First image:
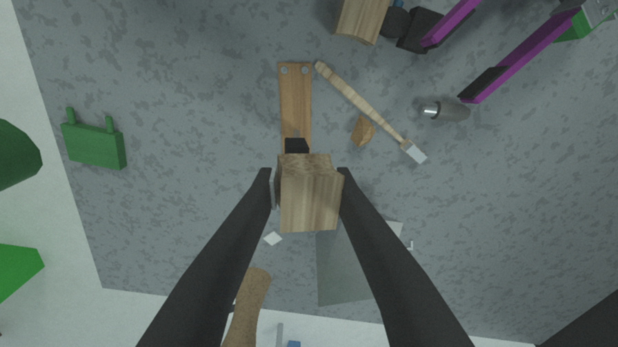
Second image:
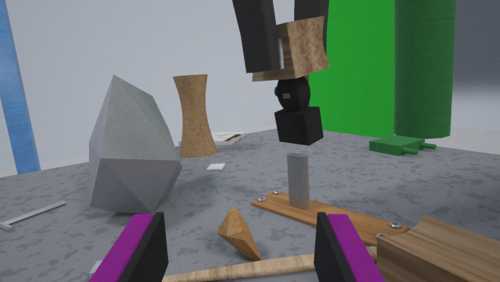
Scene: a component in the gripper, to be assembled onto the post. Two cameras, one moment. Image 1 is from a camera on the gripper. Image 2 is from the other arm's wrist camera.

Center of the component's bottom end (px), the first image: [294, 152]
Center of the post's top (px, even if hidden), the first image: [295, 151]
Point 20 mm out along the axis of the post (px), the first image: [294, 161]
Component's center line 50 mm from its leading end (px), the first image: [304, 186]
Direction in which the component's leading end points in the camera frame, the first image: [-0.17, -0.50, 0.85]
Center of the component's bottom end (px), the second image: [300, 139]
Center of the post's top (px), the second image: [297, 154]
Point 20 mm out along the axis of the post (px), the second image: [295, 124]
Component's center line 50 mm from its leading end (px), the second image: [288, 59]
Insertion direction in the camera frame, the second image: [0.07, 0.98, 0.19]
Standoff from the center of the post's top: 10.3 mm
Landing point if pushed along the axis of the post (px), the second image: [301, 155]
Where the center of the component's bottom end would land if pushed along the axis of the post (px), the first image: [294, 147]

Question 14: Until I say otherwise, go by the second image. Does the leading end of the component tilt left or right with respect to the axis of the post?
Right

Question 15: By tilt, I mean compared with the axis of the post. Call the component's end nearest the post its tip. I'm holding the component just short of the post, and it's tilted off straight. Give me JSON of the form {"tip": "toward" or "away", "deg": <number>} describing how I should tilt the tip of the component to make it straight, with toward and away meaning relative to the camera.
{"tip": "toward", "deg": 7}

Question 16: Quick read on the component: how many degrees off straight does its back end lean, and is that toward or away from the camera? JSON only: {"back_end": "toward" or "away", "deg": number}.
{"back_end": "toward", "deg": 7}

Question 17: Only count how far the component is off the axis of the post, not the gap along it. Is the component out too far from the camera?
No

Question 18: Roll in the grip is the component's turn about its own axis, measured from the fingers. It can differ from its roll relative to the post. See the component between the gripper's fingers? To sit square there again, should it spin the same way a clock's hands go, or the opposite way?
It should spin the opposite way to a clock's hands, by 4°.

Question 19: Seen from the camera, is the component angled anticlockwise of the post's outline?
No

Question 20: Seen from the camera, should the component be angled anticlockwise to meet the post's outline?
Yes

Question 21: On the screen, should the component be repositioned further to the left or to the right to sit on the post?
It should be repositioned further to the left.

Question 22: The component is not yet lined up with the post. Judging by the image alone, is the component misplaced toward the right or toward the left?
Toward the right
